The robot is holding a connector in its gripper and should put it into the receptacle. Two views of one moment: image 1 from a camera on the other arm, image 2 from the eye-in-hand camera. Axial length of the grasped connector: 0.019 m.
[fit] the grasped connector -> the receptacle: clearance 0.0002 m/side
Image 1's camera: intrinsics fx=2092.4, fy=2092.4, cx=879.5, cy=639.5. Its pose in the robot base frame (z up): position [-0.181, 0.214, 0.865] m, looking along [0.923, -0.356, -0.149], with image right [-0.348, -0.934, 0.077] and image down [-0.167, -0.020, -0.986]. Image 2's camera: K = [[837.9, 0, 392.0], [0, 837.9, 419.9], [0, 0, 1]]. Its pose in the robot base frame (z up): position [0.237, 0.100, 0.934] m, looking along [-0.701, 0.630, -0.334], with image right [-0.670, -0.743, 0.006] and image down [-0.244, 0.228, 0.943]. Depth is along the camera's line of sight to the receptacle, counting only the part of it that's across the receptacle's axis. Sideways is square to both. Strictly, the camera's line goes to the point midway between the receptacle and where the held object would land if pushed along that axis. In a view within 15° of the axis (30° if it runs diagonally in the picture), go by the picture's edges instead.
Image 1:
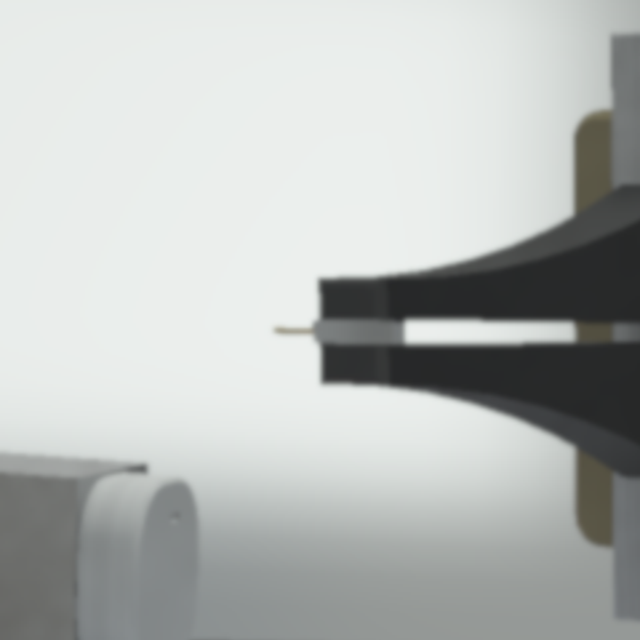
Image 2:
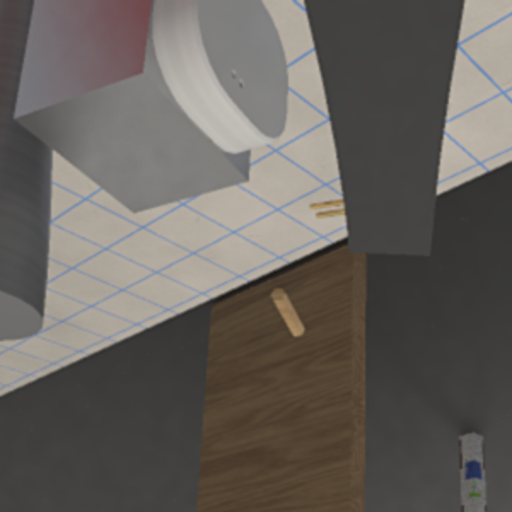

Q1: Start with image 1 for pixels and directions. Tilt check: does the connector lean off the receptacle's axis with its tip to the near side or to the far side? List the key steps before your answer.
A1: If it were straight, the connector would be seen about 75° from end-on
It's seen about 72° from end-on
Its back end leans 75 - 72 = 3° to the near side, so its tip points to the far side
Answer: Far side
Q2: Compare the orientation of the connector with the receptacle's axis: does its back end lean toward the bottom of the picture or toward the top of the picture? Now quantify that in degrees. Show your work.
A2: Tip at (276, 330)
10 mm back along its center line: (340, 331)
If it were straight, that would be at (341, 335)
The difference has a component of 3.7 px toward the top of the picture
At about 6.51 px/mm, that's 3.7 / 6.51 = 0.6 mm
Its back end leans asin(0.6 / 10) = 3° that way, so its tip points toward the bottom of the picture
Answer: 3° up
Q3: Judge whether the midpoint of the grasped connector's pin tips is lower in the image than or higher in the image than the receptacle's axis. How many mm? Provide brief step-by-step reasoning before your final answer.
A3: Tip at (276, 330), receptacle at (176, 517)
Gap along the axis ≈ 15.2 mm
Pushed straight in, it lands at (177, 322)
Its miss has a component of 194.0 px toward the top of the picture
Scale that way ≈ 6.43 px/mm
Offset = 194.0 / 6.43 = 30.2 mm
Answer: 30.2 mm higher
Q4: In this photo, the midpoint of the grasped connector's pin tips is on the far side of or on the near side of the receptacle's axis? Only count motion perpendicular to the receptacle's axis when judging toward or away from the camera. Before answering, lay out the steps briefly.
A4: Image 1: tip at (276, 330), receptacle at (176, 517)
Image 2: tip at (314, 211), receptacle at (237, 78)
Let g be the gap along the axis, d the offset away from image 1's camera, and s the offset downward in image 1
s ≈ -30.2 mm
In image 1 it looks 13.0 mm out along the axis: 0.96 g + 0.29 d + 0.01 s = 13.0
In image 2 it looks 22.2 mm across the axis (down is positive): -0.78 d - 0.63 s = 22.2
Solving: g = 15.1 mm, d = -4.1 mm
Answer: Near side
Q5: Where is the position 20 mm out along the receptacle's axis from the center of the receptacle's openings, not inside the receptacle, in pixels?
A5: (303, 526)
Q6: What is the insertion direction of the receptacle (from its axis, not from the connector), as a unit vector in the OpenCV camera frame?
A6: [-1.00, -0.07, -0.03]
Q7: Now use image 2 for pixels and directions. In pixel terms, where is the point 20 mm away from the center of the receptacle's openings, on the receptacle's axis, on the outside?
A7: (337, 45)
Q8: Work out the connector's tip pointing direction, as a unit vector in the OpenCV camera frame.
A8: [-0.94, 0.06, 0.33]
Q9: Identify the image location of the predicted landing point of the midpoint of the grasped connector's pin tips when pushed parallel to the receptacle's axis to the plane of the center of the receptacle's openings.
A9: (234, 231)
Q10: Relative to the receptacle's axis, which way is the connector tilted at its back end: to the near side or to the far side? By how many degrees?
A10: 0°
